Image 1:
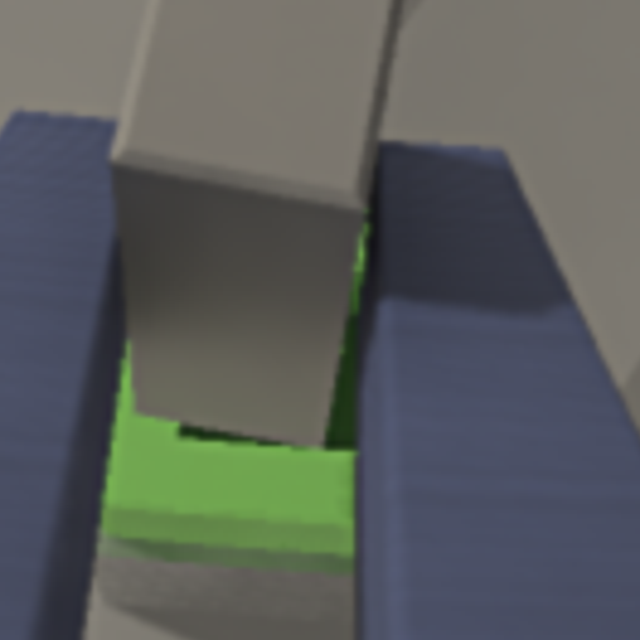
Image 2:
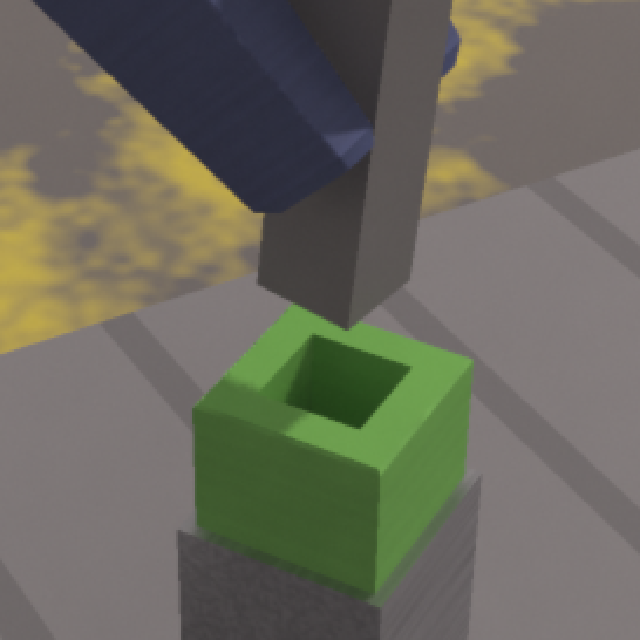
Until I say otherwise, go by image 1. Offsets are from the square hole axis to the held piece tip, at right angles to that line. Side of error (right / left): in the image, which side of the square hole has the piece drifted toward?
Left

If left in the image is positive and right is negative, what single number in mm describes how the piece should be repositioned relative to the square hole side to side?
-2 mm

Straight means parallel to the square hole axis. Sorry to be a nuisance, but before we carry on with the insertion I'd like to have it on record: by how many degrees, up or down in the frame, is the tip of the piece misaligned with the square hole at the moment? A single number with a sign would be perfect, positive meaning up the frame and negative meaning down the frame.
-5°

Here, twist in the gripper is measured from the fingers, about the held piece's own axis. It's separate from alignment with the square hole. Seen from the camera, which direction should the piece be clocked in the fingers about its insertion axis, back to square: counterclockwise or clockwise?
counterclockwise

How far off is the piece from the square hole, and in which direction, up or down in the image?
1 mm down

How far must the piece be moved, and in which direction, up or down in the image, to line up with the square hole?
1 mm up

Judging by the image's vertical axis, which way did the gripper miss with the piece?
Down

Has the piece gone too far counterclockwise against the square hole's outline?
No

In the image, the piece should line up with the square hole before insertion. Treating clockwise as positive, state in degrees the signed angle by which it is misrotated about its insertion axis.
+7°
